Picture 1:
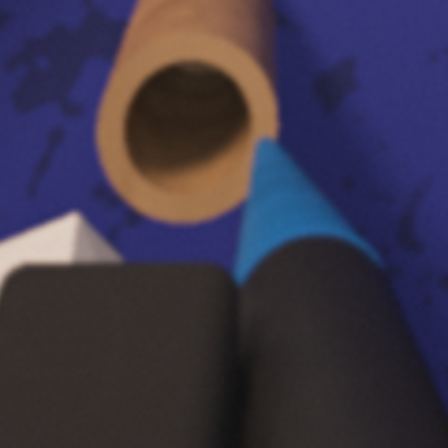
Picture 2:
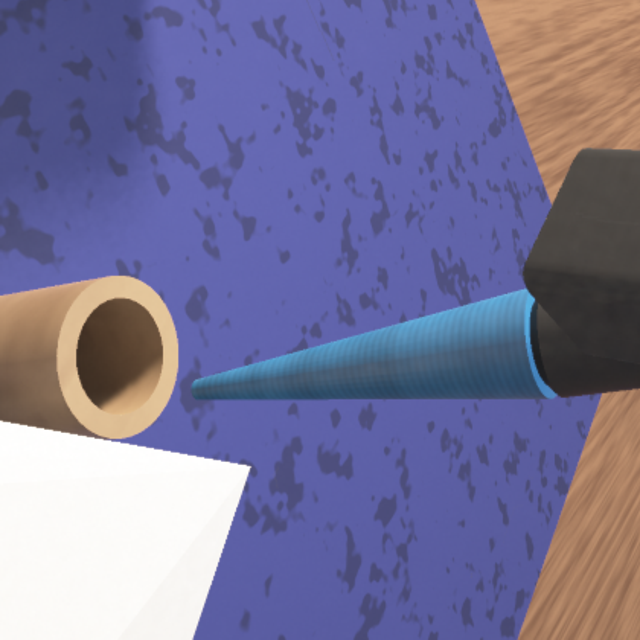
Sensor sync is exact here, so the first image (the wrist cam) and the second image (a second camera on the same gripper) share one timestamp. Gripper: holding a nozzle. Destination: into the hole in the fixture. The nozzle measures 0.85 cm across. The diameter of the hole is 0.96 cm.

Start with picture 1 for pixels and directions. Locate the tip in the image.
(266, 149)
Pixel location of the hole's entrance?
(187, 127)
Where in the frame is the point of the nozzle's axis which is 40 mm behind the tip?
(331, 389)
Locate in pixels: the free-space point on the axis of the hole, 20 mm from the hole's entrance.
(170, 234)
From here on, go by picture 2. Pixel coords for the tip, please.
(197, 389)
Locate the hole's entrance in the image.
(121, 355)
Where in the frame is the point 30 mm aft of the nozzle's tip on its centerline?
(522, 344)
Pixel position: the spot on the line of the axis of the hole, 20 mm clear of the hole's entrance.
(317, 328)
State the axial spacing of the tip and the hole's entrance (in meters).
0.0038 m
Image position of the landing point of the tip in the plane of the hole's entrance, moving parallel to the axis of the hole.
(163, 393)
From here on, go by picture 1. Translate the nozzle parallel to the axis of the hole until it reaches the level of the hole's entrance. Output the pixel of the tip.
(266, 131)
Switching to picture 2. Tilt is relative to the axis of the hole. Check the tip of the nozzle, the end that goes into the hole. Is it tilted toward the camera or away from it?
Toward the camera
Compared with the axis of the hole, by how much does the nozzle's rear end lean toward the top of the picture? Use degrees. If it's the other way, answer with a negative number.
0.8
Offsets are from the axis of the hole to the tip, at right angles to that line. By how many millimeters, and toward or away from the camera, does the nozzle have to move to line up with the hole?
4.6 mm toward the camera.
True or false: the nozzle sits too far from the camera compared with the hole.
True
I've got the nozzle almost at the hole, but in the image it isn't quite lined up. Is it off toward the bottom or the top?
bottom
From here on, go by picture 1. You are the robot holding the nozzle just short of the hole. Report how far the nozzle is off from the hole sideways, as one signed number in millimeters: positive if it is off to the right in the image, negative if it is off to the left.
+5.9 mm
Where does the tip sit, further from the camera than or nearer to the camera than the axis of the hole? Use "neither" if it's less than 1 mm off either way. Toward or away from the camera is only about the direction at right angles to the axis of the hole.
neither
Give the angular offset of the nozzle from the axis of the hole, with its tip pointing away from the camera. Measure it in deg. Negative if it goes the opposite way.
3.9
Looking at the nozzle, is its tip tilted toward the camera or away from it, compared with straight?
away
